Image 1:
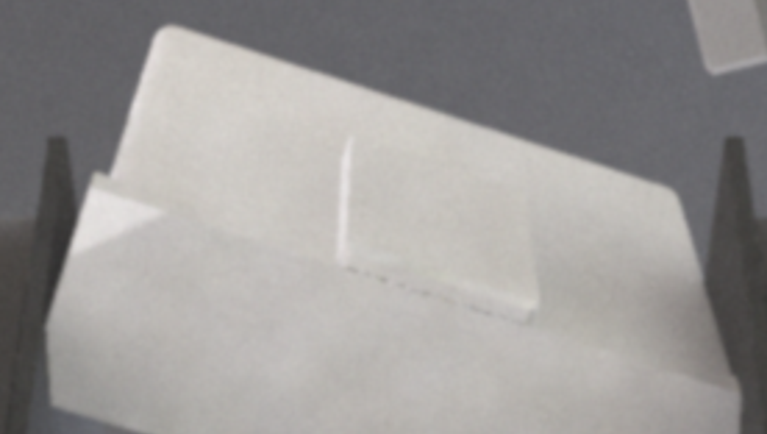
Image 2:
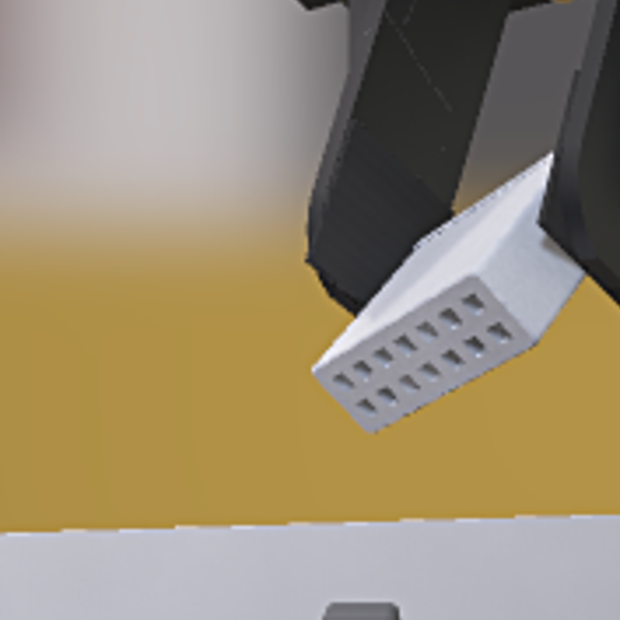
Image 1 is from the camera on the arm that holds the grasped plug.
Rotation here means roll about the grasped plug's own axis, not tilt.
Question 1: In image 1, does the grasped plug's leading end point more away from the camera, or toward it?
away
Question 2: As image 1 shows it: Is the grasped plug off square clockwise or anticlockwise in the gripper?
clockwise
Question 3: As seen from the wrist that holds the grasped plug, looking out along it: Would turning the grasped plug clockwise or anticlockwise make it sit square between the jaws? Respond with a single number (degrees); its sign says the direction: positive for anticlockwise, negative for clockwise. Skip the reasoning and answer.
+19.0
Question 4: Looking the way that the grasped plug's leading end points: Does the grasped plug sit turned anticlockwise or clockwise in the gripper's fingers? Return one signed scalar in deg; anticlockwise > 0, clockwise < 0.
-19.0
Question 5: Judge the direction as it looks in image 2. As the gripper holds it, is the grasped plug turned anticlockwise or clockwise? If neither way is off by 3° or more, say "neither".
anticlockwise
